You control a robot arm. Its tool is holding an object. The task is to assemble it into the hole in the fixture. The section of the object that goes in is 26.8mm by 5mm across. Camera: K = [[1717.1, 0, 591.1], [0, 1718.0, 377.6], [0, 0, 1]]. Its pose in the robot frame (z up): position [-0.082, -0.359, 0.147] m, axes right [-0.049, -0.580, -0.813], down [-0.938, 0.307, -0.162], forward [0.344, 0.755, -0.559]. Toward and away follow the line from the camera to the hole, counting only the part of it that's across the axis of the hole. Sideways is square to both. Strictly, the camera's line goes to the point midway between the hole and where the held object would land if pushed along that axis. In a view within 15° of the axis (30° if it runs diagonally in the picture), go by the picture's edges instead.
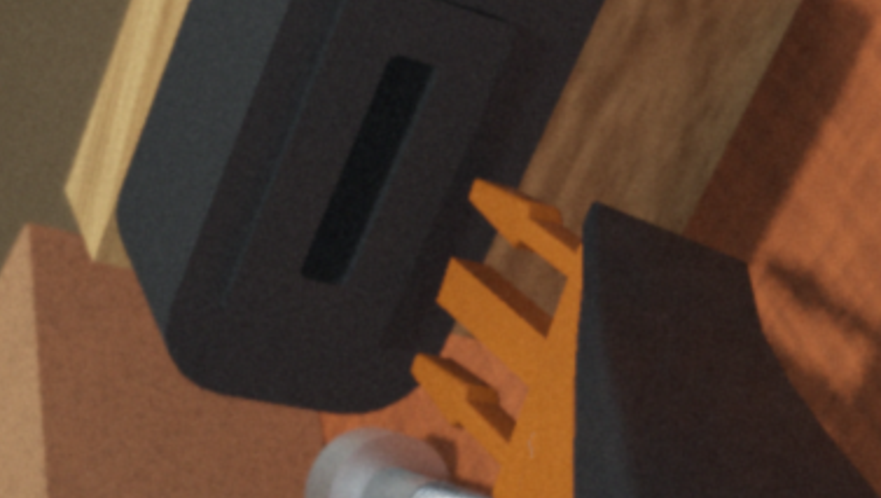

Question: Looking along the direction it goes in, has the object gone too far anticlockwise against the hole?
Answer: Yes
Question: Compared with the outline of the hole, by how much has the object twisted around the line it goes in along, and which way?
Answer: Anticlockwise, 2°.
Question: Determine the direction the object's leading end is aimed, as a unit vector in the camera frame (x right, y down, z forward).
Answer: [-0.47, -0.41, 0.78]
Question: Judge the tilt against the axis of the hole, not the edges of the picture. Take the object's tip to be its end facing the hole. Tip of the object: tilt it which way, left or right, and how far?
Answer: 7° to the right
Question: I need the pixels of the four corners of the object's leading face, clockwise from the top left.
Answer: x=475, y=178, x=513, y=187, x=448, y=379, x=410, y=373
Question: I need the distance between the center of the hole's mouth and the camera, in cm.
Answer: 19.1 cm
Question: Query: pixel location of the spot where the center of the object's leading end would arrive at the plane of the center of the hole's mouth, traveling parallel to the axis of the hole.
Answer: x=450, y=265
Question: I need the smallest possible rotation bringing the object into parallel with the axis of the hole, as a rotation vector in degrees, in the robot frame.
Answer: [0, 1, -9]
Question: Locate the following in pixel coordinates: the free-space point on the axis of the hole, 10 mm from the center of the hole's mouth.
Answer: x=397, y=216
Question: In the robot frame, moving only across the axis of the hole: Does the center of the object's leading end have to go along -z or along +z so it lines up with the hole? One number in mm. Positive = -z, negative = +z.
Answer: -14.3
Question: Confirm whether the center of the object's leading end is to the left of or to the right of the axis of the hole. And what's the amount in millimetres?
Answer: 1.8 mm right
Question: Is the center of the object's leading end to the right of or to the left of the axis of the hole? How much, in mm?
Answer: 1.8 mm right
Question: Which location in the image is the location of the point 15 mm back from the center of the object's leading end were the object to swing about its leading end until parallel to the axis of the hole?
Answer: x=509, y=350
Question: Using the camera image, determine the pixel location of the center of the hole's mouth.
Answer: x=367, y=174
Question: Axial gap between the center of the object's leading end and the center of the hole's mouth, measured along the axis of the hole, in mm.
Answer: 3.7 mm
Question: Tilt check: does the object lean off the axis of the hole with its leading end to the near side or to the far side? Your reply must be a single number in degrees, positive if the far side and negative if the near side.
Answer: 5
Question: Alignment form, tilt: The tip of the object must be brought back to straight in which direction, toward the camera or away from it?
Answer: The tip must be brought back 5° toward the camera.
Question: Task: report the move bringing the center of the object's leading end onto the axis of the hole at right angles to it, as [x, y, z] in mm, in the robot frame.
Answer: [5.3, -6.5, 14.3]
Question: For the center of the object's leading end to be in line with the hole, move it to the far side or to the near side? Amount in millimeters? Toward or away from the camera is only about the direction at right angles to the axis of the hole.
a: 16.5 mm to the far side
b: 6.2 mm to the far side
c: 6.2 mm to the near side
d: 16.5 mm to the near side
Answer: d
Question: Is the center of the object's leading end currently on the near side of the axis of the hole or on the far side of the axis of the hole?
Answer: Far side
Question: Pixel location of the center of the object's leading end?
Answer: x=461, y=281
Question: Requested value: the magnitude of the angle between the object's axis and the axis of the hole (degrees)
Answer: 9
